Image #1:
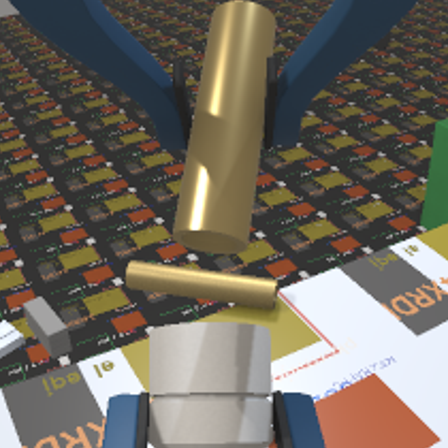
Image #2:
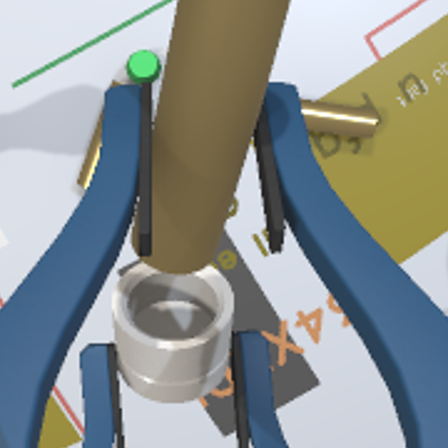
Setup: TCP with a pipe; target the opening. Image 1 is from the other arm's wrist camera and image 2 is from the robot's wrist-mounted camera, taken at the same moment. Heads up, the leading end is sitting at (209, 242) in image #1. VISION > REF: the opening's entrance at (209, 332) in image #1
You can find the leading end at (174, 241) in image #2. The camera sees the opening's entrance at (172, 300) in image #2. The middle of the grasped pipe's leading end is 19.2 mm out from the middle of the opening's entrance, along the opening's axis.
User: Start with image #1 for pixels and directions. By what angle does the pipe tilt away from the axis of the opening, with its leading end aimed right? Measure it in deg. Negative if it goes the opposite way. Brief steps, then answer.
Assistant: Leading end at (209, 242)
50 mm back along its center line: (239, 47)
If it were straight, that would be at (205, 46)
The difference has a component of 34.3 px right
At about 4.11 px/mm, that's 34.3 / 4.11 = 8.3 mm
Its rear end leans asin(8.3 / 50) = 10° that way, so its leading end points left
Answer: -10
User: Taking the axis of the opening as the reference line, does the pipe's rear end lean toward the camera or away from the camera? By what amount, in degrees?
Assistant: 0 deg
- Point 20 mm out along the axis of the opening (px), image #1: (208, 239)
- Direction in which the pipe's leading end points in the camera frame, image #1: [-0.17, 0.94, -0.29]
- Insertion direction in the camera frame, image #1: [0.00, 0.95, -0.31]
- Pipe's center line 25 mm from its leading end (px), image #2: (199, 143)
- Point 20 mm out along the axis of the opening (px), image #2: (172, 237)
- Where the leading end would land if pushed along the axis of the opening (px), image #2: (173, 302)
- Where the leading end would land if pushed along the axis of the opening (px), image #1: (210, 332)
